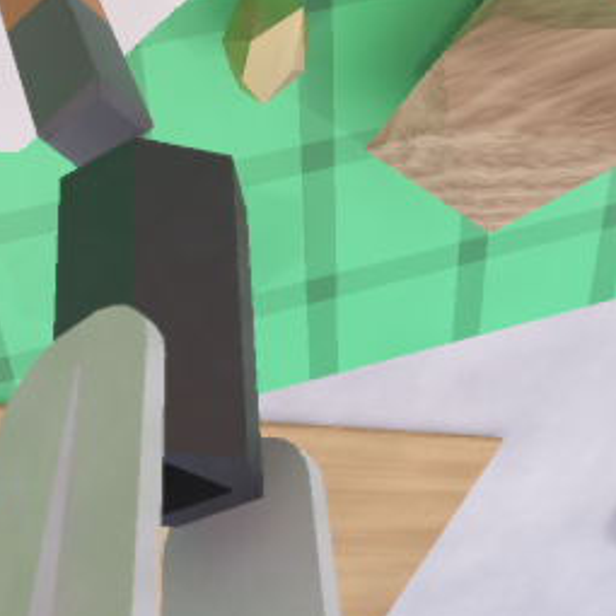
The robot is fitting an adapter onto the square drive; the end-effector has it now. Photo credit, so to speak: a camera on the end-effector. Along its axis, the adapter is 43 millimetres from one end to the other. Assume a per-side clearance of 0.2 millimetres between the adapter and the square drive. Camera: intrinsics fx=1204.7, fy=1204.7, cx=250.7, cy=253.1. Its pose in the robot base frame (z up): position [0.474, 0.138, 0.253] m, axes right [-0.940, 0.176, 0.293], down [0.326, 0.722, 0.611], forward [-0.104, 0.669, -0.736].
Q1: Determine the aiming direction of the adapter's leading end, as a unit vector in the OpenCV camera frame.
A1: [-0.05, -0.85, 0.53]

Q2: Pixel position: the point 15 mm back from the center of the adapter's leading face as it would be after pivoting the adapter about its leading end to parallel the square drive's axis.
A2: (183, 260)

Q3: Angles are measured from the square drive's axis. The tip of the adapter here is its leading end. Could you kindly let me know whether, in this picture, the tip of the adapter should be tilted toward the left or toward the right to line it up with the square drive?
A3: The tip should be tilted toward the left.

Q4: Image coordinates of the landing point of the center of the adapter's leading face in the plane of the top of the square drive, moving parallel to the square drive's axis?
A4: (134, 141)

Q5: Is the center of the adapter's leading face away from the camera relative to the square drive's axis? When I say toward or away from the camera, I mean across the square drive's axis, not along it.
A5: Yes

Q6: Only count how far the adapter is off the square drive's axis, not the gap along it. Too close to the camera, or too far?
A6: Too far.

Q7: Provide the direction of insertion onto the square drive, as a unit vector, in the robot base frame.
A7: [0.00, 0.00, -1.00]

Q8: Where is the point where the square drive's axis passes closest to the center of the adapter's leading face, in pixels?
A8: (117, 187)

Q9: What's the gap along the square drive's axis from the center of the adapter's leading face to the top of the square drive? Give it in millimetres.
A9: 13.1 mm

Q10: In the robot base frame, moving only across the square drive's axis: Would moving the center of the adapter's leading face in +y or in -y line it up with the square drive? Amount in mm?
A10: -y, 3.0 mm

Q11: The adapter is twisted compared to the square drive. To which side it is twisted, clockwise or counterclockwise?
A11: Counterclockwise

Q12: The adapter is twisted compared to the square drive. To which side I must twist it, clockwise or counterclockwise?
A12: Clockwise

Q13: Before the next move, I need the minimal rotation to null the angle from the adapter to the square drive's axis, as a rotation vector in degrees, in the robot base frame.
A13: [16, -17, 0]

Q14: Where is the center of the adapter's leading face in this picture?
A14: (156, 193)

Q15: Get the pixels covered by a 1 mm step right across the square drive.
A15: 7.0

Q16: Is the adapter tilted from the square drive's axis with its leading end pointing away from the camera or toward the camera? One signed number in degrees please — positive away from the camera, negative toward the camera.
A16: -15.5

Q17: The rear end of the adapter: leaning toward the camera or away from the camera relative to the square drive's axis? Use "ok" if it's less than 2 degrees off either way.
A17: Away

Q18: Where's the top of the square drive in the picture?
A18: (98, 135)

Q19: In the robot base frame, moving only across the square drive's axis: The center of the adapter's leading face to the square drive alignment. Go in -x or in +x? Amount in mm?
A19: +x, 4.7 mm
